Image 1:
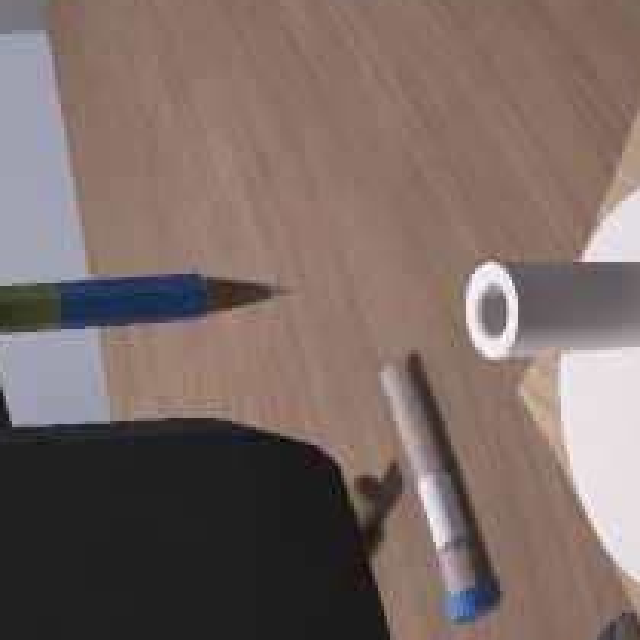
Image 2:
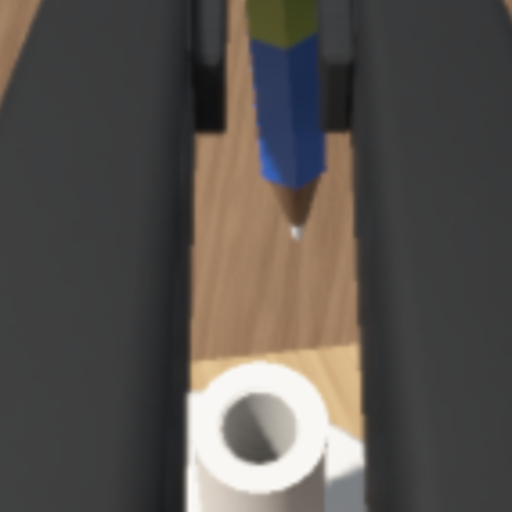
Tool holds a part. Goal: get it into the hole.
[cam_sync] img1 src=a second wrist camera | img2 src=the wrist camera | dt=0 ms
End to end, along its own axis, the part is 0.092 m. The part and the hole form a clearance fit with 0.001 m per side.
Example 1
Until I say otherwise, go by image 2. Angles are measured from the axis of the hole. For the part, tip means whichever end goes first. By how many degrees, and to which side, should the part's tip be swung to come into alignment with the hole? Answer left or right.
3 degrees, left
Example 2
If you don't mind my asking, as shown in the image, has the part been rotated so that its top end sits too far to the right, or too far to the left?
Its top end sits 3° too far to the left.
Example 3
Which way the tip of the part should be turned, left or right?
It should be turned to the left.
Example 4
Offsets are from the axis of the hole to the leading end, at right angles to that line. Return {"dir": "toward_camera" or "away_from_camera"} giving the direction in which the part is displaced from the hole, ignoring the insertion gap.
{"dir": "away_from_camera"}
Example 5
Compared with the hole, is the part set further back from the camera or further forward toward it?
Further back
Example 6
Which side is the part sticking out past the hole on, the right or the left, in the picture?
right
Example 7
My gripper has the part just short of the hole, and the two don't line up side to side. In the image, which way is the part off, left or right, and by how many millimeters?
Right, 4.6 mm
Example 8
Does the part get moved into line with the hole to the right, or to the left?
left
